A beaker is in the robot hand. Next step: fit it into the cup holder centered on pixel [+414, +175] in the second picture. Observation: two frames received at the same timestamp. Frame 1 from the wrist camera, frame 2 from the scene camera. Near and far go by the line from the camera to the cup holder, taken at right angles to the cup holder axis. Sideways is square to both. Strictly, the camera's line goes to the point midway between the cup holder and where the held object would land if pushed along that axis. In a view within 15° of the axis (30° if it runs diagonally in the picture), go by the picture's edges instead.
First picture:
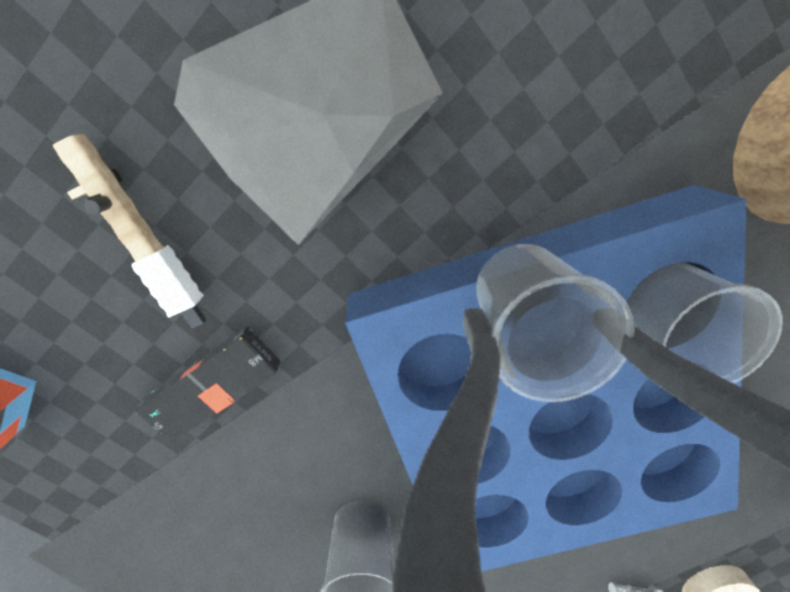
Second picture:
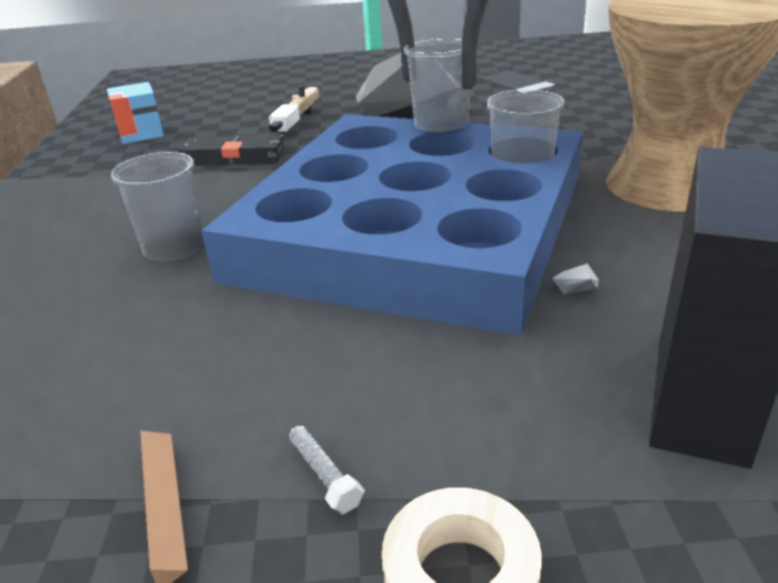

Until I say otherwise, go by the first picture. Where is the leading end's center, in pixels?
[519, 286]

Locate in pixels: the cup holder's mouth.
[570, 427]

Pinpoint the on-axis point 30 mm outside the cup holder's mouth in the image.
[604, 484]

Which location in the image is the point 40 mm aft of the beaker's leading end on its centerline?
[559, 339]

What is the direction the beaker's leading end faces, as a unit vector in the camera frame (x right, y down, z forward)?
[0.00, -0.41, 0.91]

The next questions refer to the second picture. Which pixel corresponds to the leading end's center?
[441, 123]

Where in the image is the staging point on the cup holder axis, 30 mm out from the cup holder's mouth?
[412, 114]

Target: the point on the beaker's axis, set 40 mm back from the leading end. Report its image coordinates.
[438, 49]

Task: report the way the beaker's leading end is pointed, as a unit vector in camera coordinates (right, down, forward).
[0.07, 0.85, 0.52]

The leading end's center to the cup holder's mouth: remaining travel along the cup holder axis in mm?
0.9 mm

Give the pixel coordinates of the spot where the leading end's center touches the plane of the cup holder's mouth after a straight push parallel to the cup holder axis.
[441, 124]

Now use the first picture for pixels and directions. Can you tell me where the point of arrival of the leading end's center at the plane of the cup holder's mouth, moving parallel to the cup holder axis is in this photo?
[519, 285]

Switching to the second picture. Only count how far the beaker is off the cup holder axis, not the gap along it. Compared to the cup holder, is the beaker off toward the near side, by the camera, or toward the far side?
Toward the far side, 69.2 mm.

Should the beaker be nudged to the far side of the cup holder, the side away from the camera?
No

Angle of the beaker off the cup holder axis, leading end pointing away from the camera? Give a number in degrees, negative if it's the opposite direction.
-2.5

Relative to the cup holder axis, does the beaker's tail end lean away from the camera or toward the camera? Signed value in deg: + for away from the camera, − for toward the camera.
2.5

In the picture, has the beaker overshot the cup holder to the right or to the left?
It has overshot to the right.

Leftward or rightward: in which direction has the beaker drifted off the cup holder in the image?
Rightward

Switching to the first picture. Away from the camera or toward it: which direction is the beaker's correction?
Away from the camera.

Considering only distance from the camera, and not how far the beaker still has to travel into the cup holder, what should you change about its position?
Move it farther from the camera
